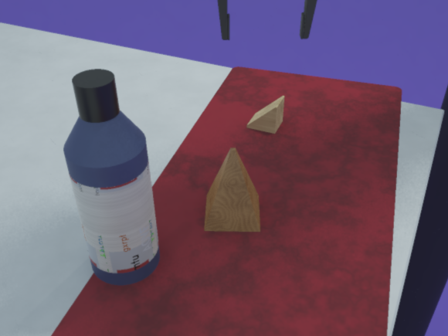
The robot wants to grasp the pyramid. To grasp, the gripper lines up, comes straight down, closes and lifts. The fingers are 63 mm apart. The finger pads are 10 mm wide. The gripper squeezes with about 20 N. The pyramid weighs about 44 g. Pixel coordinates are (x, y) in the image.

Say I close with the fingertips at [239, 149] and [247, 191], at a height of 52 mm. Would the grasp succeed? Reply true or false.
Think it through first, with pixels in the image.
Way in: clear.
The fingers overlap it by 14 mm from their tips.
Width at the pads: 17 mm
Once gripped, the pads press on it about 20° from head-on.
Weight: about 44 g
Center of mass: [232, 196], 7 mm horizontally from the middle of where it's gripped
The pads can hold that.
Answer: true
